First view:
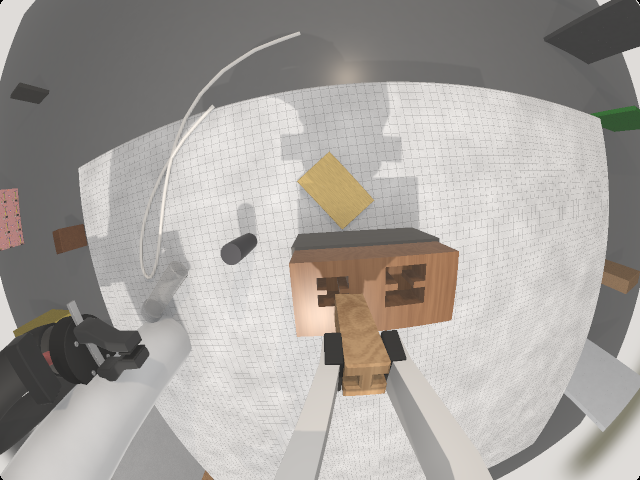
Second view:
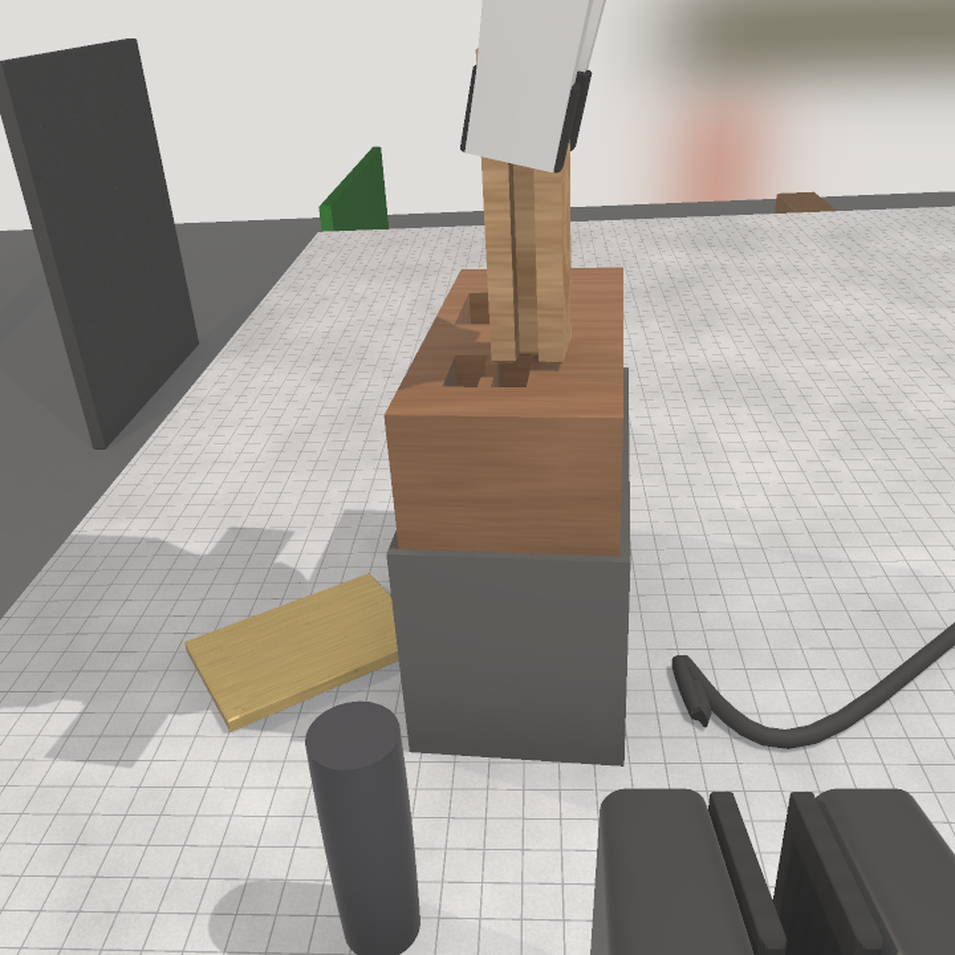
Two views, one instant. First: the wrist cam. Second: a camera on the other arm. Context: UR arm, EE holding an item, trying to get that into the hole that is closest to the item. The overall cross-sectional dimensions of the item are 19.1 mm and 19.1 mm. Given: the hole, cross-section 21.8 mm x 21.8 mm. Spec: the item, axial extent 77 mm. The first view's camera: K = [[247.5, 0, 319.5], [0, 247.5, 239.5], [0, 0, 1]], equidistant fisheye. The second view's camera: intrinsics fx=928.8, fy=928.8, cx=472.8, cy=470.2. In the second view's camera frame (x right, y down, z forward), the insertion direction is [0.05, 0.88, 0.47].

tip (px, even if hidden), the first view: (348, 305)
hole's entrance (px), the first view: (333, 292)
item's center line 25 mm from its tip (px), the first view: (352, 323)
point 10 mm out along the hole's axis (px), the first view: (333, 297)
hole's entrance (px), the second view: (489, 370)
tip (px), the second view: (532, 351)
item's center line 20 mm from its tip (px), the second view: (530, 280)
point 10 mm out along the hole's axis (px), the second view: (487, 335)
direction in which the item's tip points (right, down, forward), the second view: [0.06, 0.88, 0.47]
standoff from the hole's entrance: 1.5 mm
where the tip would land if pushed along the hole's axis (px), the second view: (532, 357)
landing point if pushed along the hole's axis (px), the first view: (347, 305)
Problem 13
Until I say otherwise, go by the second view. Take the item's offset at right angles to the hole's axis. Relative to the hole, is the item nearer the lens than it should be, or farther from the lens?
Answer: Farther
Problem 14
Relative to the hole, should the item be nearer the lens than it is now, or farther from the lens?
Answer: Nearer
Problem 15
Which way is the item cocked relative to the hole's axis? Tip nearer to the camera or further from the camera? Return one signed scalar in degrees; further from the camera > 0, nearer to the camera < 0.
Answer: 0
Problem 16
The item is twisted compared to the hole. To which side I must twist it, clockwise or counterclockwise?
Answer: Counterclockwise
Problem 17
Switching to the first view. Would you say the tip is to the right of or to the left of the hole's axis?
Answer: right
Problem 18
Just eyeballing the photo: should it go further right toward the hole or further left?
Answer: It should go further left.
